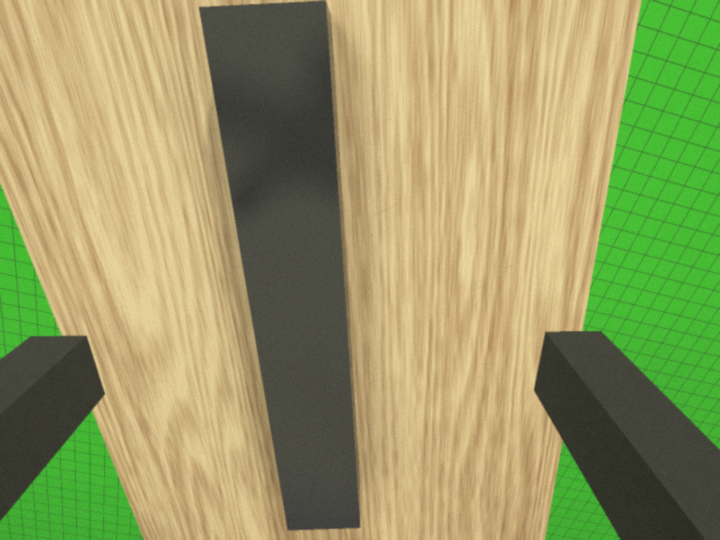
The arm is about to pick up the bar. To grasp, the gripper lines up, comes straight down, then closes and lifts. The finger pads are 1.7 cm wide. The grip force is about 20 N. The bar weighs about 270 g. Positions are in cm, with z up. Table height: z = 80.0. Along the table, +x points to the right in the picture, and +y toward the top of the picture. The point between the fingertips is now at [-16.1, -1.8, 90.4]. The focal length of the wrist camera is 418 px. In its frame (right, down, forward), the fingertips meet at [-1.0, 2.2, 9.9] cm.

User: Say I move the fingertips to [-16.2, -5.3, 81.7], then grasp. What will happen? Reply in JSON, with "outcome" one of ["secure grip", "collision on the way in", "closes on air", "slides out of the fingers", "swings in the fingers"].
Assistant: {"outcome": "secure grip"}

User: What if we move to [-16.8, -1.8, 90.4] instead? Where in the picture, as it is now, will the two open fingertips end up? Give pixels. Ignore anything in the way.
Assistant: [72, 363] and [510, 359]

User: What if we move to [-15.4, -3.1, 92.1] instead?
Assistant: [100, 464] and [592, 459]
